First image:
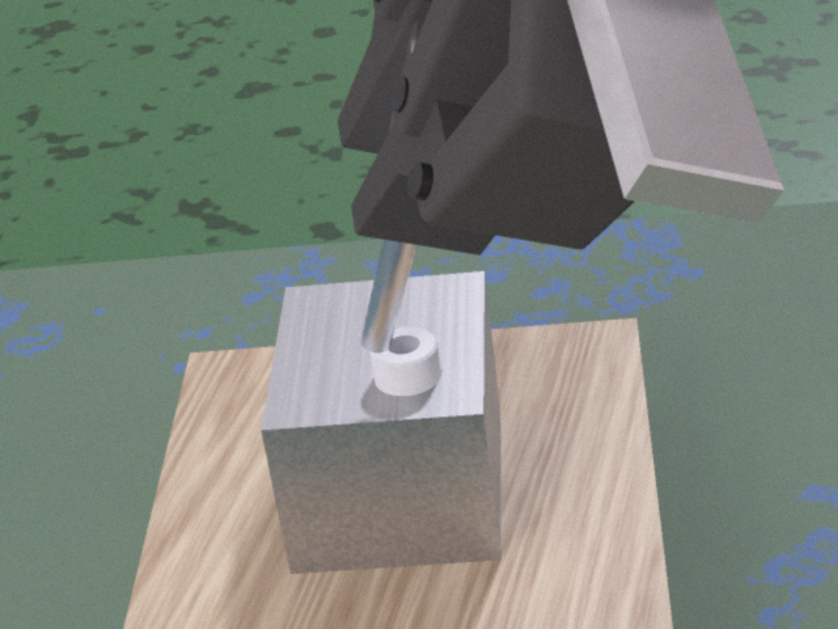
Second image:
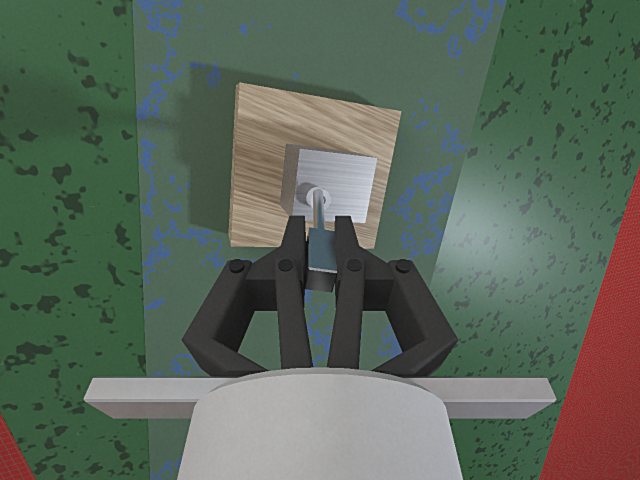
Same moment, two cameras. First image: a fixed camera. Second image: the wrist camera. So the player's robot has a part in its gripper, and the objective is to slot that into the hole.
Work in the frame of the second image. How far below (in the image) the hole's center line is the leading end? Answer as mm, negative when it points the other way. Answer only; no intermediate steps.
-4
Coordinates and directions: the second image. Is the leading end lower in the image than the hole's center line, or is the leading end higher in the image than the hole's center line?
higher
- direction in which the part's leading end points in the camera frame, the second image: [-0.02, -0.59, 0.81]
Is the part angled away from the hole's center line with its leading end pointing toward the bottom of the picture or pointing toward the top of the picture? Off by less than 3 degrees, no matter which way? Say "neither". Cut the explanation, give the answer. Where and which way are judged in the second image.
up
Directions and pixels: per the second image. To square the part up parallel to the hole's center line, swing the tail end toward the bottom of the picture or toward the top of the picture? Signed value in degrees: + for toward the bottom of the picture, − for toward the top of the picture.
-15
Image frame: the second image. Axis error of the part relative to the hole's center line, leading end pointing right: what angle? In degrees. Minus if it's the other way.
+17
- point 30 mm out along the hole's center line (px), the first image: x=378, y=177
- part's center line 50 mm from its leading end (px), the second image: x=320, y=262
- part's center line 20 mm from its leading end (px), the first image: x=397, y=253
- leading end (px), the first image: x=375, y=341
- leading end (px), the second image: x=318, y=193
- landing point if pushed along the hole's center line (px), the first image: x=378, y=356
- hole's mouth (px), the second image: x=320, y=200
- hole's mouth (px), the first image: x=403, y=344
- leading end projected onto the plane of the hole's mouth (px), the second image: x=316, y=192
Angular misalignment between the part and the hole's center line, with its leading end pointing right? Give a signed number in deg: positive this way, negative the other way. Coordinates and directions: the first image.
-15
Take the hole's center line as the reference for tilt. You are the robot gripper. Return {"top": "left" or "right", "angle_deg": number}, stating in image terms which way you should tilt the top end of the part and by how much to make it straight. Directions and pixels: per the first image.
{"top": "left", "angle_deg": 15}
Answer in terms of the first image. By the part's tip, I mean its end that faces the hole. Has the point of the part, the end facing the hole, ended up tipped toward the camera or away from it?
Away from it
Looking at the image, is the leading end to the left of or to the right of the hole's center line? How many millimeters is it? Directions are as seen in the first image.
left, 4 mm
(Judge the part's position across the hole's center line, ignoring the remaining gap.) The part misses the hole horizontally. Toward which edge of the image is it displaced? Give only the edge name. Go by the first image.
left
